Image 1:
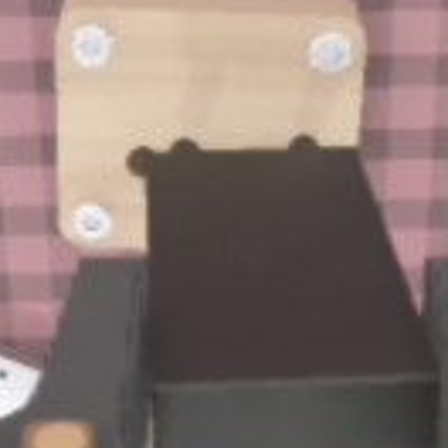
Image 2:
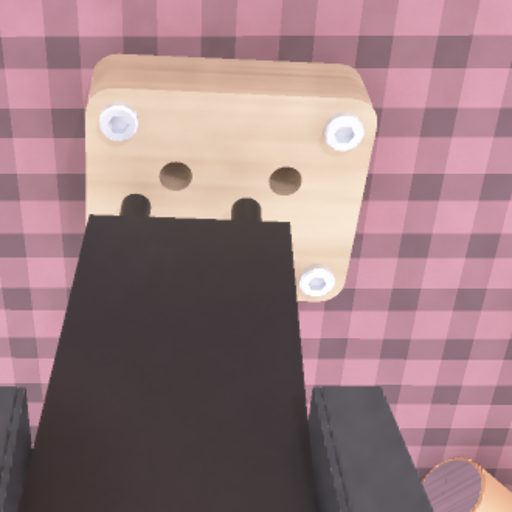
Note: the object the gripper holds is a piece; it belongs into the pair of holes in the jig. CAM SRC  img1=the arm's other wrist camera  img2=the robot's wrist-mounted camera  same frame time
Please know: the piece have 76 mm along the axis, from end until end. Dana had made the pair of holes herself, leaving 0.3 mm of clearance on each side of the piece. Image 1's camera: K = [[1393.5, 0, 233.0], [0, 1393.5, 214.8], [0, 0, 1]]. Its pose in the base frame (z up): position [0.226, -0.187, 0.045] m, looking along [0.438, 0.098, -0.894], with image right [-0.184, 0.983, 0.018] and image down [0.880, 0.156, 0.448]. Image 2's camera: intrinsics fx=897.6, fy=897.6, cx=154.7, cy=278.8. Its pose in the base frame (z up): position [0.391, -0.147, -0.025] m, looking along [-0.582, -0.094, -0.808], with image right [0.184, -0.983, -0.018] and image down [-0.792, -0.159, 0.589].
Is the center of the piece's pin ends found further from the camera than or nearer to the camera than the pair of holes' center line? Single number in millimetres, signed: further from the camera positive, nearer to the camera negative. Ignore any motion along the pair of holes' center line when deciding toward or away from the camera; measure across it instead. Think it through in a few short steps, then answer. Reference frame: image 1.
Image 1: leading end at [243, 149], pair of holes at [201, 164]
Image 2: leading end at [191, 206], pair of holes at [230, 178]
Let g be the gap along the axis, d the offset away from image 1's camera, and s the offset to the right in image 1
s ≈ 6.8 mm
In image 1 it looks -2.4 mm out along the axis: 0.42 g + 0.91 d - 0.03 s = -2.4
In image 2 it looks 3.9 mm out along the axis: 0.5 g - 0.86 d - 0.1 s = 3.9
Solving: g = 2.8 mm, d = -3.7 mm
Answer: -3.7
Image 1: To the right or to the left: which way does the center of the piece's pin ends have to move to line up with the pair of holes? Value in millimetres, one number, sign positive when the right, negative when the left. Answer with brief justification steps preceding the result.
Leading end at [243, 149], pair of holes at [201, 164]
Gap along the axis ≈ 2.9 mm
Pushed straight in, it lands at [243, 141]
Its miss has a component of 42.2 px to the right
Scale that way ≈ 6.23 px/mm
Offset = 42.2 / 6.23 = 6.8 mm
Answer: -6.8
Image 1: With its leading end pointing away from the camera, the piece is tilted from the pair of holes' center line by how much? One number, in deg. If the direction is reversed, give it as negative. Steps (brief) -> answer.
If it were straight, the piece would be seen about 24° from end-on
It's seen about 24° from end-on
Its back end leans 24 - 24 = 0°
Answer: 0
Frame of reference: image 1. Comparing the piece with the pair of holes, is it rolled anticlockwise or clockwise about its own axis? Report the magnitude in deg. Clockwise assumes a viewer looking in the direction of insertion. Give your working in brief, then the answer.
Across its leading end, its midline runs from [168, 151] to [318, 147]
Matched to the pair of holes, that would run from [168, 148] to [318, 149]
So it's rolled about 2° anticlockwise
Answer: anticlockwise, 2°
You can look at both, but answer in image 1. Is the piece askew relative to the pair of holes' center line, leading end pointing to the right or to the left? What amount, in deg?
left, 3°
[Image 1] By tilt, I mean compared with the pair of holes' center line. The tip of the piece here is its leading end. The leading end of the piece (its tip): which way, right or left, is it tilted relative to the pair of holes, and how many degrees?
Left, 3°
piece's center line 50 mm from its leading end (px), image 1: [274, 305]
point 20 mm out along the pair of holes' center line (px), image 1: [201, 220]
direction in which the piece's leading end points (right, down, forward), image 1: [-0.07, -0.44, 0.90]
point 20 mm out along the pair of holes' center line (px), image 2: [237, 244]
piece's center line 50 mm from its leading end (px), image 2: [175, 416]
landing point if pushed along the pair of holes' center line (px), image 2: [190, 197]
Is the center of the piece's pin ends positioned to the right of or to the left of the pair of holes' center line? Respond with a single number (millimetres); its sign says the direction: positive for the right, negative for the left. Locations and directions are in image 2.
-7.0
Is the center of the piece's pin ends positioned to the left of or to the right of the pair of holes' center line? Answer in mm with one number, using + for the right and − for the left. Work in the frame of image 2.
-7.0
